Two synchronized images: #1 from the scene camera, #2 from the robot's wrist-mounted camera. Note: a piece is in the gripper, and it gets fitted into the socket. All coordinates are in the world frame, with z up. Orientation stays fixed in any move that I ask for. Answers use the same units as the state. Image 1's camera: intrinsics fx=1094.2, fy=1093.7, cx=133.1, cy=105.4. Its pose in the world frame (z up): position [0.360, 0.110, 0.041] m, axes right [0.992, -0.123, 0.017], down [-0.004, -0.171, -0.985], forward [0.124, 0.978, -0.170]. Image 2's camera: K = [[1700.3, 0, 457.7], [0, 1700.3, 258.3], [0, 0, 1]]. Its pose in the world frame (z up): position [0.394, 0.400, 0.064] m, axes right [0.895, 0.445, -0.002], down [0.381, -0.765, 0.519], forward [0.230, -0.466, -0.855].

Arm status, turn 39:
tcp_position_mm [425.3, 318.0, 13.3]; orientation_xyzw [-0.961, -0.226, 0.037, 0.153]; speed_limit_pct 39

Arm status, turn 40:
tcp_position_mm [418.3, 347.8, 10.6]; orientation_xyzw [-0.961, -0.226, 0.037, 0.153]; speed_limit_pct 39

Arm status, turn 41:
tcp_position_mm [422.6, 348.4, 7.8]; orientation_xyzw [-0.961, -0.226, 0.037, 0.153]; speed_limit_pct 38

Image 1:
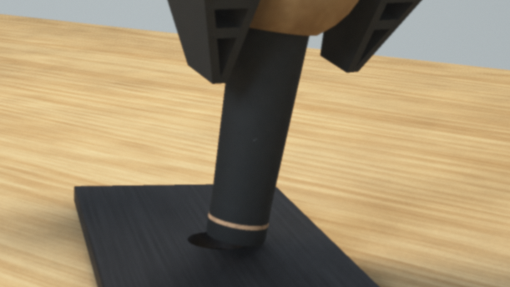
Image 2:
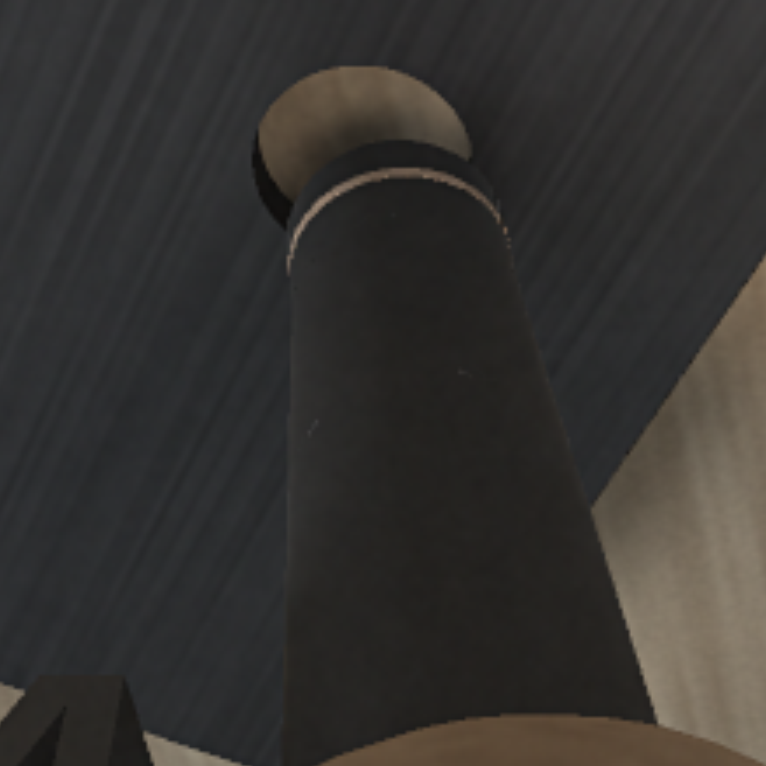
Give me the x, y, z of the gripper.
[422.6, 348.4, 7.8]

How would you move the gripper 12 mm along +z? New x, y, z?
[422.6, 348.4, 19.8]

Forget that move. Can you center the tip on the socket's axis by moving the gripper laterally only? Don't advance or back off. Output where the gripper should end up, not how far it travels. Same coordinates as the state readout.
[419.1, 350.8, 7.8]

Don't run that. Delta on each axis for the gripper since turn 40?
[4.3, 0.6, -2.8]
